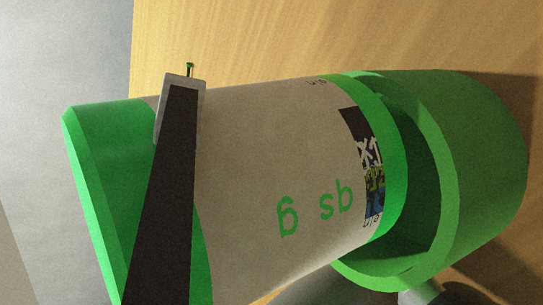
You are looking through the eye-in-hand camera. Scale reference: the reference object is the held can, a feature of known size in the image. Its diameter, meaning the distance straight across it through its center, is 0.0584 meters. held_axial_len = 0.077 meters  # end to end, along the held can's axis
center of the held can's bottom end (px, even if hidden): [340, 158]
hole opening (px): [352, 184]
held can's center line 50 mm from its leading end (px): [205, 200]
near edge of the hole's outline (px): [436, 166]
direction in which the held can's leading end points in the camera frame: [0.80, -0.24, 0.55]
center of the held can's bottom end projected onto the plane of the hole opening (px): [345, 157]
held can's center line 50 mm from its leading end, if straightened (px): [206, 189]
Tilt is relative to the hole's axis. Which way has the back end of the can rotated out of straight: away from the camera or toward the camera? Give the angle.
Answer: Away from the camera, 3°
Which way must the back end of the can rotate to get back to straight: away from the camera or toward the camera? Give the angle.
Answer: Toward the camera, 3°
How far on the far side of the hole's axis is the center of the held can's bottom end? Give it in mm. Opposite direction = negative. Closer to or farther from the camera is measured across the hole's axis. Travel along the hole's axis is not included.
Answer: 0
